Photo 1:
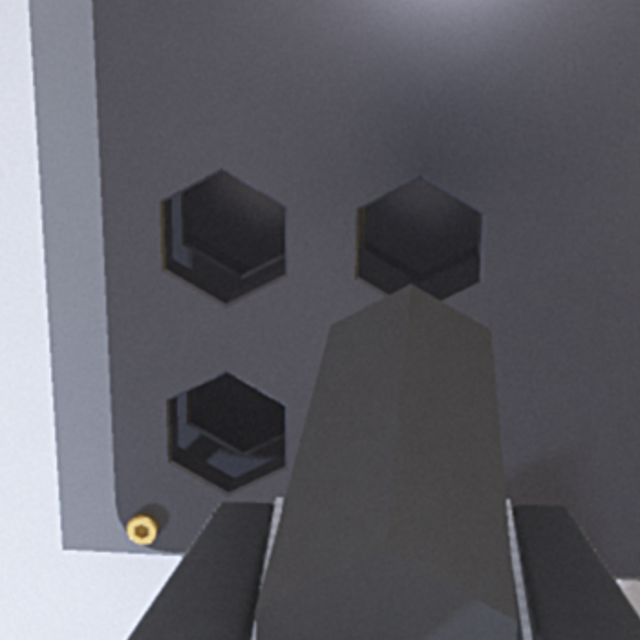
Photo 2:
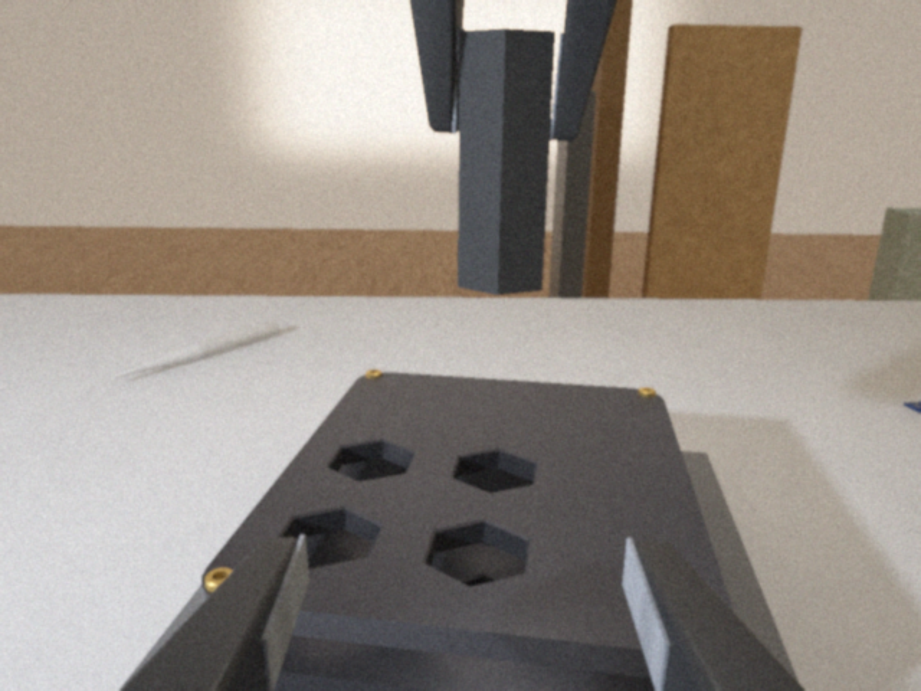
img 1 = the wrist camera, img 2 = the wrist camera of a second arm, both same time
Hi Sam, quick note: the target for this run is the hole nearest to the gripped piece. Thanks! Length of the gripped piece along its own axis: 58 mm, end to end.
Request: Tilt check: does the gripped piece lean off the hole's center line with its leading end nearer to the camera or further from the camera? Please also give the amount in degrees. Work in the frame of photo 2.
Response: further, 1°

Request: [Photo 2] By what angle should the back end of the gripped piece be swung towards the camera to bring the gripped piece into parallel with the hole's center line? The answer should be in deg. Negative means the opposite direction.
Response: -1

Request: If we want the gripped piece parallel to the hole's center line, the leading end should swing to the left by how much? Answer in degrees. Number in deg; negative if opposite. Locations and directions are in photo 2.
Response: 0
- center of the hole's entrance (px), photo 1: (420,247)
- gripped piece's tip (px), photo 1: (410,369)
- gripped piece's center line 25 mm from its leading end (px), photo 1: (402,467)
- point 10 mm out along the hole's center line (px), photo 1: (418,265)
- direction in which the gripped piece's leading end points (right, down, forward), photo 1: [0.06, -0.28, 0.96]
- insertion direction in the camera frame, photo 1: [0.06, -0.27, 0.96]
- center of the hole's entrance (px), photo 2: (494,469)
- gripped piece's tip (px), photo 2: (501,282)
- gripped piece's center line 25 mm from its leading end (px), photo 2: (504,182)
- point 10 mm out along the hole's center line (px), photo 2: (496,436)
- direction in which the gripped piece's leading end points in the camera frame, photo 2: [-0.01, 0.94, 0.33]
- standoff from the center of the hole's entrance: 53 mm
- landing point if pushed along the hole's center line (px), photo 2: (495,469)
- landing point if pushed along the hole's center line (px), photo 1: (420,246)
